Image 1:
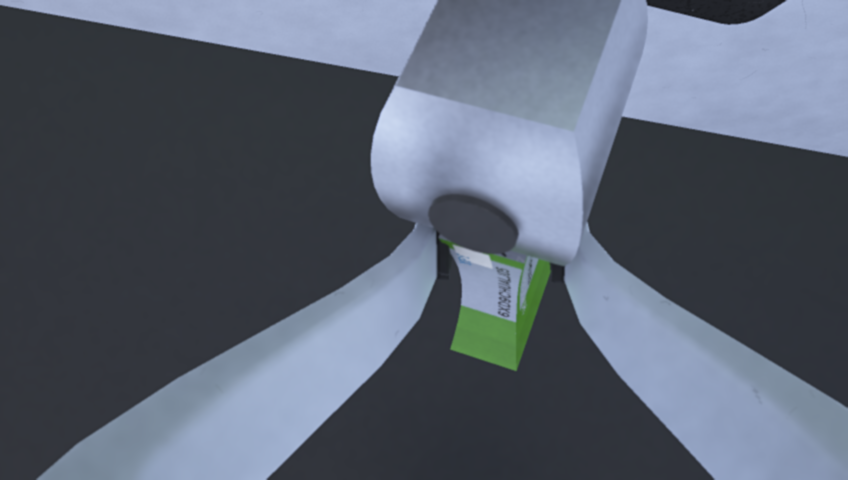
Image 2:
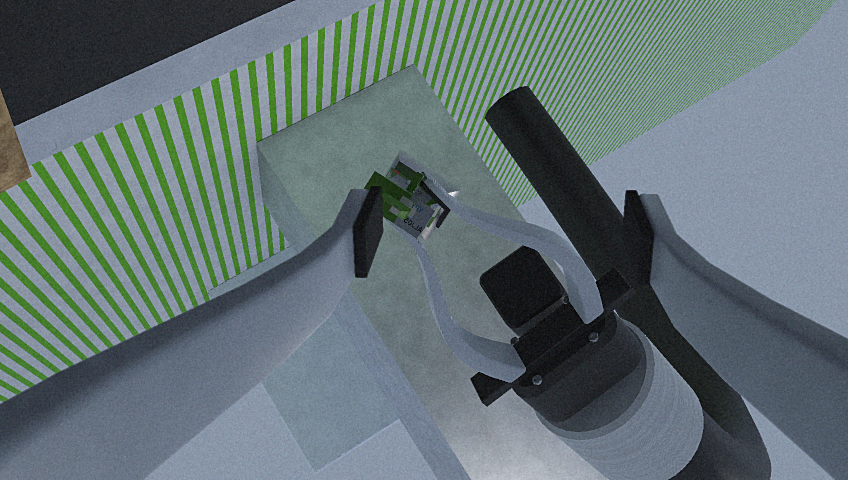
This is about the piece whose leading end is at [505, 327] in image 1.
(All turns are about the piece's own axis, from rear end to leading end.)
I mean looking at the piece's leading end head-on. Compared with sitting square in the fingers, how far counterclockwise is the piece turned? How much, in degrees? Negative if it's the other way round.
17
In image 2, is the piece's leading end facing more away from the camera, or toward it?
Toward
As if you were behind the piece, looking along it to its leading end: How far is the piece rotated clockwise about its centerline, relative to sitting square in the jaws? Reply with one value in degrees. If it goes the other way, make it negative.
17
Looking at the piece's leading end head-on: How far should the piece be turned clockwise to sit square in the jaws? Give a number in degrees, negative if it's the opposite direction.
17
